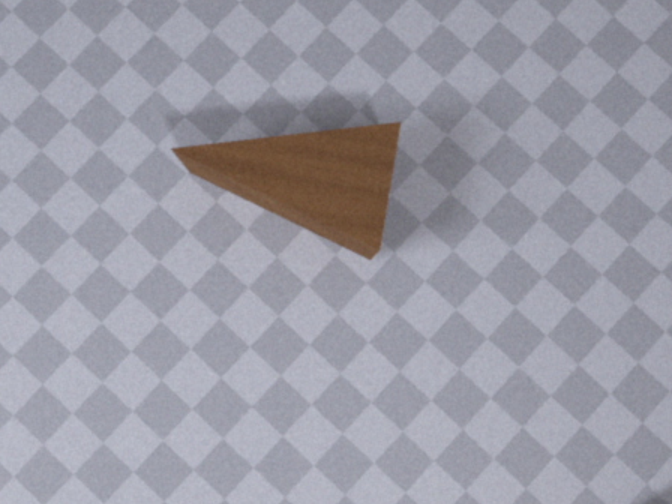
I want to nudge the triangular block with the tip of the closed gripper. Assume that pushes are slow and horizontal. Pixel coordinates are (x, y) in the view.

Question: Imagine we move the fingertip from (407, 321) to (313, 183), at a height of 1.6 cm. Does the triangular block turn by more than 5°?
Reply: Yes.
